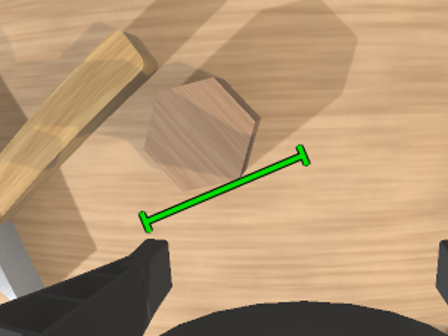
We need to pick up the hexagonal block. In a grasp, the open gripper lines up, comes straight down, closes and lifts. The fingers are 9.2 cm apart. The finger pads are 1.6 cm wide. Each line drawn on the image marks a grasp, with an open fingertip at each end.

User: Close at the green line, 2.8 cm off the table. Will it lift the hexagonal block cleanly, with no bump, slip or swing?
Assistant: No
